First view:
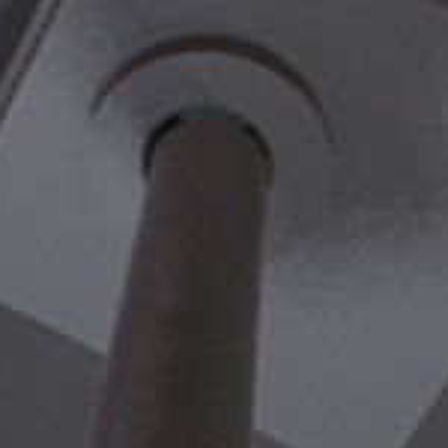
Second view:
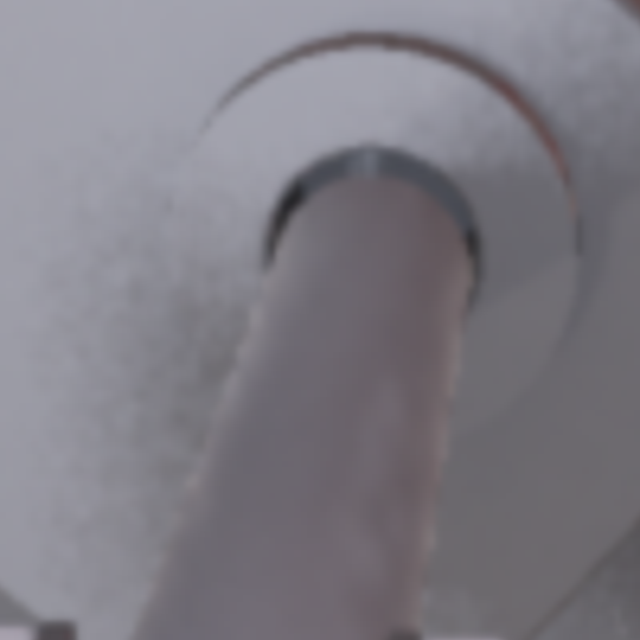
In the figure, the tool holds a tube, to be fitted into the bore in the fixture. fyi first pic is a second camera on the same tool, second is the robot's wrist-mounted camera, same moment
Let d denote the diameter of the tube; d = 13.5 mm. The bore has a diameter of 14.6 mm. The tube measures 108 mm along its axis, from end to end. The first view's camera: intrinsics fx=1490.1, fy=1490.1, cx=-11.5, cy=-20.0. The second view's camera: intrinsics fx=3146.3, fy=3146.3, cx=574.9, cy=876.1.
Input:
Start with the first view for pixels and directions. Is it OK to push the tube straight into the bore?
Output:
Yes. It's lined up and straight, so push it straight in.
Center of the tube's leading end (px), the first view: (208, 173)
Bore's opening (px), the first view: (206, 166)
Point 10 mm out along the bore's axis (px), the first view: (200, 205)
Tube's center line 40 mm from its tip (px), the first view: (180, 367)
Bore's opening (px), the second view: (373, 256)
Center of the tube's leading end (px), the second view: (373, 271)
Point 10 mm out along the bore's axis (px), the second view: (363, 293)
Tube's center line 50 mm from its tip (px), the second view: (313, 504)
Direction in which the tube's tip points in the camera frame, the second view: [0.01, -0.43, 0.90]
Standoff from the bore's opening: 2.2 mm
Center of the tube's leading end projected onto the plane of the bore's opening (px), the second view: (375, 263)
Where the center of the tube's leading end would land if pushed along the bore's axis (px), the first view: (210, 164)
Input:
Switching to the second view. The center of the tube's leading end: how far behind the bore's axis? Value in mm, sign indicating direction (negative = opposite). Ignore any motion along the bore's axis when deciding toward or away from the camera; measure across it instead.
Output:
+0.4
